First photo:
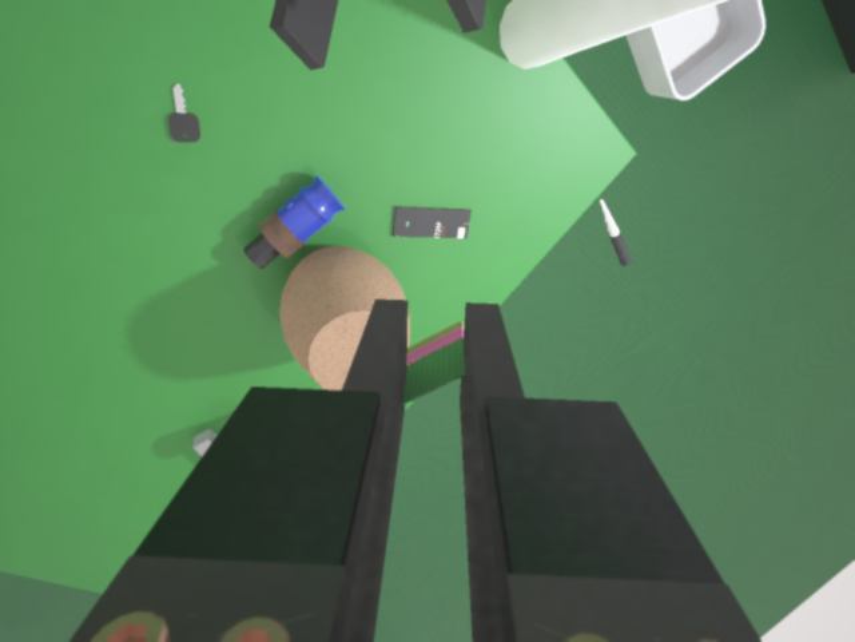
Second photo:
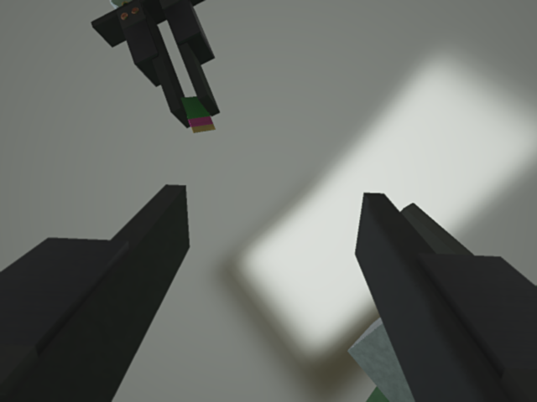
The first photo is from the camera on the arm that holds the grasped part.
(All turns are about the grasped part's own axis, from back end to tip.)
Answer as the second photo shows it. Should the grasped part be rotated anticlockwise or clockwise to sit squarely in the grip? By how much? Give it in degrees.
anticlockwise, 31°
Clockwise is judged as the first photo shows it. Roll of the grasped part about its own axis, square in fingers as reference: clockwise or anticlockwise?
anticlockwise
